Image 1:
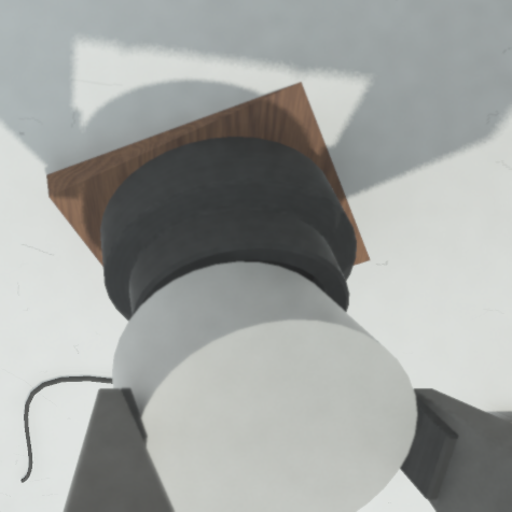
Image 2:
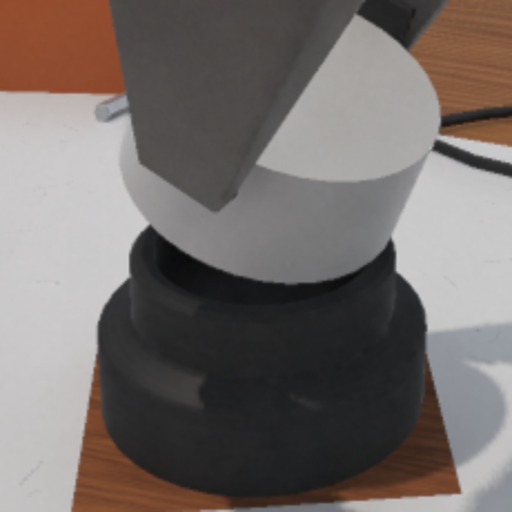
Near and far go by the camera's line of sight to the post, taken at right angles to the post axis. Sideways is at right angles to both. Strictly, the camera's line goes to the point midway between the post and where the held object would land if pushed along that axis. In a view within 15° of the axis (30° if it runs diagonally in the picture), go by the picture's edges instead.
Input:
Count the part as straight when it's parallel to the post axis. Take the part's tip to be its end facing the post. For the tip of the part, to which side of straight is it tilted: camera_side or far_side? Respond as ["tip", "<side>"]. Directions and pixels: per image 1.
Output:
["tip", "far_side"]
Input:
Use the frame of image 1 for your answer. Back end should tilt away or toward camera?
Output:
away
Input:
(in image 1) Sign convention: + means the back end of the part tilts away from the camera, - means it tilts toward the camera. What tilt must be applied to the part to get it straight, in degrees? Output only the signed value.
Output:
+18
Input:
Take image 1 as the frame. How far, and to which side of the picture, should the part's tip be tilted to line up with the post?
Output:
12° to the right
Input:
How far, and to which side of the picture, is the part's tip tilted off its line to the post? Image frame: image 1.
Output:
12° to the left
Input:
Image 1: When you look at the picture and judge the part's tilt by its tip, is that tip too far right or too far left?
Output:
The tip is too far left.
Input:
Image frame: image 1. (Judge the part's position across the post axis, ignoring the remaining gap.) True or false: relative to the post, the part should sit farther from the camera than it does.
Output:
False
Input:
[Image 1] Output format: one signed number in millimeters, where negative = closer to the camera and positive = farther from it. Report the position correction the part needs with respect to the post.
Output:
-1.3
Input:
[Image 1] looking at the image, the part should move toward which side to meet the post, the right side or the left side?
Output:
the right side
